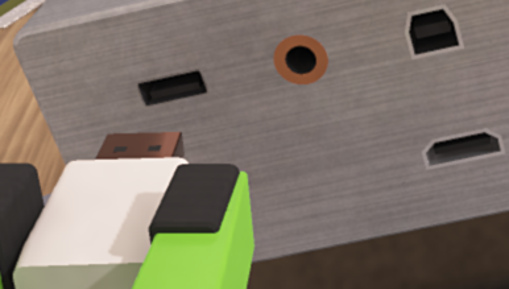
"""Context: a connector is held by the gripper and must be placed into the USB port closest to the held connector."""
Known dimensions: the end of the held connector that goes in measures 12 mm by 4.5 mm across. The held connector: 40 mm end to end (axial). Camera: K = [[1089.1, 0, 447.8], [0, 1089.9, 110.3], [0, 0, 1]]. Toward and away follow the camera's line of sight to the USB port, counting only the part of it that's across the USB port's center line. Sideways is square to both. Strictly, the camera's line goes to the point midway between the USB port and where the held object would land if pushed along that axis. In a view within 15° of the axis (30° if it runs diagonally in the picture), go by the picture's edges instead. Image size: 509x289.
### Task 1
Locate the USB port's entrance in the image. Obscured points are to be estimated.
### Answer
[172, 88]

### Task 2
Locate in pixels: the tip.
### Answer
[146, 144]

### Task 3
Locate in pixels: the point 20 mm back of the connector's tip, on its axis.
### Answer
[119, 208]

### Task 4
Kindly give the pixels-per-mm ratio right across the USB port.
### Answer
5.5

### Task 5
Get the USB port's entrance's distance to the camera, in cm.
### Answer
21.2 cm

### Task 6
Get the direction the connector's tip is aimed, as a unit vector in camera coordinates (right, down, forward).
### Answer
[-0.06, -0.44, 0.90]

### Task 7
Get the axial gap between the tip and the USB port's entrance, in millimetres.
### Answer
30

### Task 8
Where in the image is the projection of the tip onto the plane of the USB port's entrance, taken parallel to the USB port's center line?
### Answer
[184, 67]

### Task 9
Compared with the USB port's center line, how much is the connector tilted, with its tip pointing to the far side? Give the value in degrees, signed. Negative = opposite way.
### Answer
+2

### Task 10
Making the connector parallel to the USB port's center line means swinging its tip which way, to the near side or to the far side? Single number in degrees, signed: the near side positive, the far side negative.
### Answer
+2

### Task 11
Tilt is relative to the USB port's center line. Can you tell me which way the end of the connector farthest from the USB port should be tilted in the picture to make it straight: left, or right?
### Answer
Left

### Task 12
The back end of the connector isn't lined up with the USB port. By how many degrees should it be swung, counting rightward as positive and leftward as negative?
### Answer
-2°

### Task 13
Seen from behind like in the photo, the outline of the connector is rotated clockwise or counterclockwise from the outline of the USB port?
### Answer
clockwise

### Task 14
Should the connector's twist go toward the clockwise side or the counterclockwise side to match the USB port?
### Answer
counterclockwise

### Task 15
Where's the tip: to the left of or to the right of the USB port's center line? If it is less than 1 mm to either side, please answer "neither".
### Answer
neither

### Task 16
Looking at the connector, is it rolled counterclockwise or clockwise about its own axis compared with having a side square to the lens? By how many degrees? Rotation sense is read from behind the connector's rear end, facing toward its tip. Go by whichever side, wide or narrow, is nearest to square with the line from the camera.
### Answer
26° counterclockwise

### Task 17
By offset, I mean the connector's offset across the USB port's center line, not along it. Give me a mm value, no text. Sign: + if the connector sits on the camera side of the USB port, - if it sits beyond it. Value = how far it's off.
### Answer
5

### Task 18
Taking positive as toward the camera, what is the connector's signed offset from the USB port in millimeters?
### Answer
+5 mm

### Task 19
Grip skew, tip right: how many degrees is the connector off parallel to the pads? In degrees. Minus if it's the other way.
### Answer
-4
